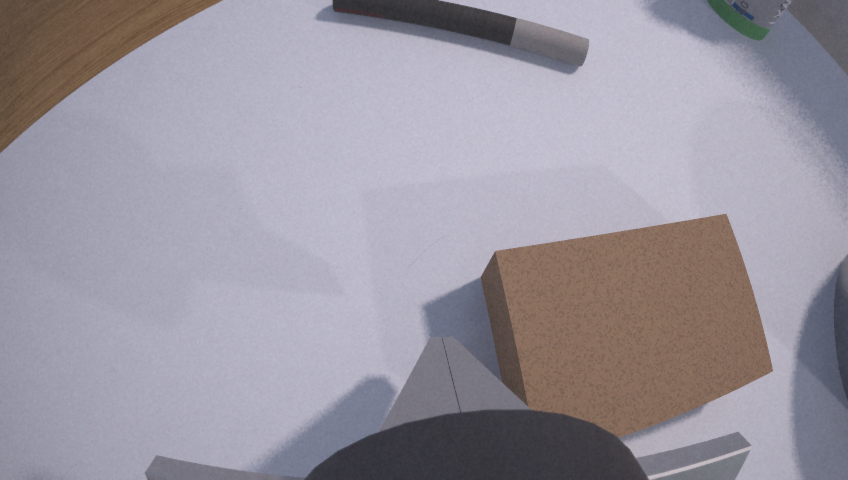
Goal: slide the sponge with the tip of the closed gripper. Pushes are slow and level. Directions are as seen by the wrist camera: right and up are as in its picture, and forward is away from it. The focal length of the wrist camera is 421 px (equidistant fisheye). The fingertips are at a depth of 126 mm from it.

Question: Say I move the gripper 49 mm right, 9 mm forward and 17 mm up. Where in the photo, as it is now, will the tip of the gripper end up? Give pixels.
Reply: (584, 287)

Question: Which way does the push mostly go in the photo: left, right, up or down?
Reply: right

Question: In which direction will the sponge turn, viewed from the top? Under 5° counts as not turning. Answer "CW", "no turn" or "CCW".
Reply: CW
